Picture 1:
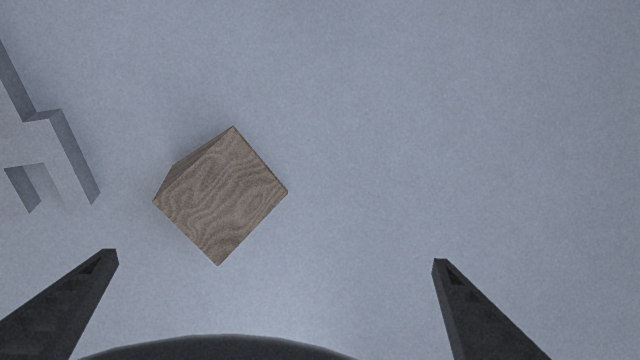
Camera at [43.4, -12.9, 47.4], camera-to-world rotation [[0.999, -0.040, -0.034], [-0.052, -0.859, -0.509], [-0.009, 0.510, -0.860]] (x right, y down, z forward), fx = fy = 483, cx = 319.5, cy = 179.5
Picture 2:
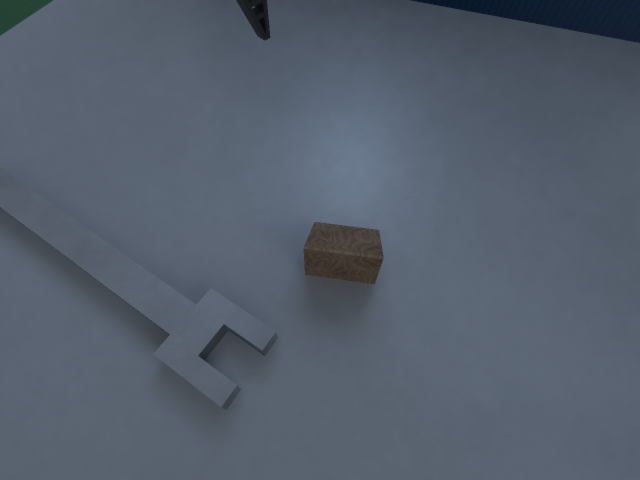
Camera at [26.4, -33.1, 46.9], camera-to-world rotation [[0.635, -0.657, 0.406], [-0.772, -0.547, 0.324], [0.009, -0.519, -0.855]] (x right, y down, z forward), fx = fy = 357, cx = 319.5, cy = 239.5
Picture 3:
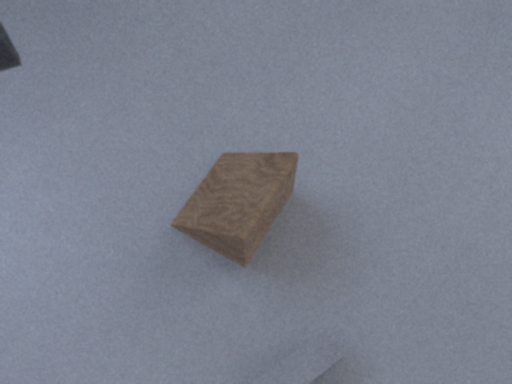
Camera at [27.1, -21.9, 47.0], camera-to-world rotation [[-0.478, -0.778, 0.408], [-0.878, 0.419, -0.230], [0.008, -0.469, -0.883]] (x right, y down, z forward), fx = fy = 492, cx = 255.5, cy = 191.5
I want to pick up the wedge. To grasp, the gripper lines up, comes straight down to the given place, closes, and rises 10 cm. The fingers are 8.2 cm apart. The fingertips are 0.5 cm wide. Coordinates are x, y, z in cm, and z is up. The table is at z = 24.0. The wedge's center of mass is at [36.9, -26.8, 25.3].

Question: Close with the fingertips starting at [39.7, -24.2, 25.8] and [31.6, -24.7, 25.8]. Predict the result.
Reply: It slips out of the fingers as they lift.
